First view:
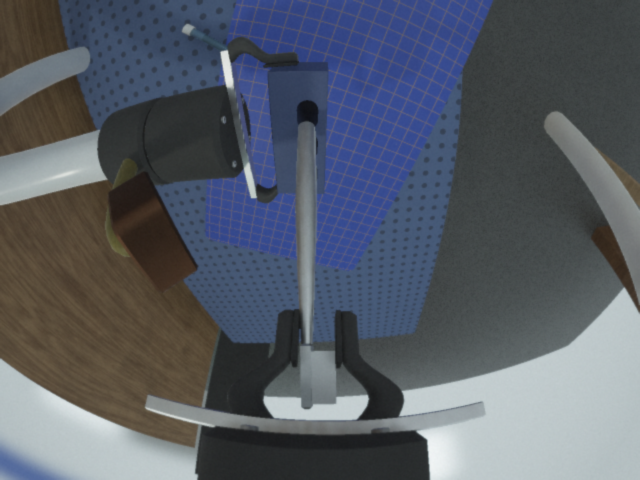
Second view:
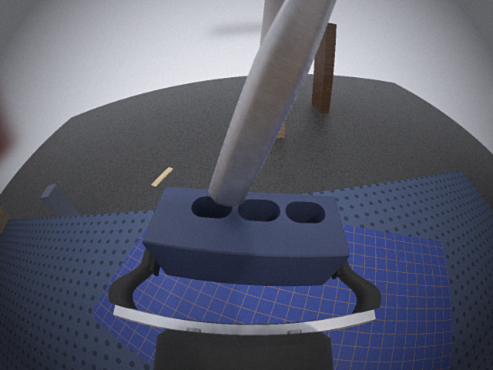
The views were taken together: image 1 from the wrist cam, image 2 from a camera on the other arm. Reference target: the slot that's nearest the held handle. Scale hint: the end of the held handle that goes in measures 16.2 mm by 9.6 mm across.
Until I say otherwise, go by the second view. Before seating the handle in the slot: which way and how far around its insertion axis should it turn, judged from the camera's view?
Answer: clockwise 5°
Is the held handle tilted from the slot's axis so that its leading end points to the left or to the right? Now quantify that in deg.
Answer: 19° left
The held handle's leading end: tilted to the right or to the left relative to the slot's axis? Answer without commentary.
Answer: left
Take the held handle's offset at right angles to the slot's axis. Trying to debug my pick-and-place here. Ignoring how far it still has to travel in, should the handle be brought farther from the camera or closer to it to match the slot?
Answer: Farther
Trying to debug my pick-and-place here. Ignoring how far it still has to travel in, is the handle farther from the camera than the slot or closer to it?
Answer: Closer
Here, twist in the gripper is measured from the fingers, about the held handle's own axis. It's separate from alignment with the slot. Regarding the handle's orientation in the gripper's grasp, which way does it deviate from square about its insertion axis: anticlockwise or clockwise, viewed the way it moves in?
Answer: Anticlockwise
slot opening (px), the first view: [307, 115]
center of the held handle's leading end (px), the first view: [307, 127]
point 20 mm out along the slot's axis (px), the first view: [305, 127]
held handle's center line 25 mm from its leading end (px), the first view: [306, 157]
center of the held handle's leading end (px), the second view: [224, 200]
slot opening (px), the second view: [211, 206]
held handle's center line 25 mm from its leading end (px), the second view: [242, 155]
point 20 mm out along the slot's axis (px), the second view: [206, 173]
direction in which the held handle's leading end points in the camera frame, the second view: [-0.34, 0.70, 0.63]
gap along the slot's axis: 4.9 mm
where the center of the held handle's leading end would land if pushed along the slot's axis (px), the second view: [225, 207]
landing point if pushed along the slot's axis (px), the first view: [307, 124]
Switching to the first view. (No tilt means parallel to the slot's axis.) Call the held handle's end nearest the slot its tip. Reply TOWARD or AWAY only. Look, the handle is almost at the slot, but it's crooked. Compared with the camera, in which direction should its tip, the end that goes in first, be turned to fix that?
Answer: AWAY
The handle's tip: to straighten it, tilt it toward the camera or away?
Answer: Away, by 18°.
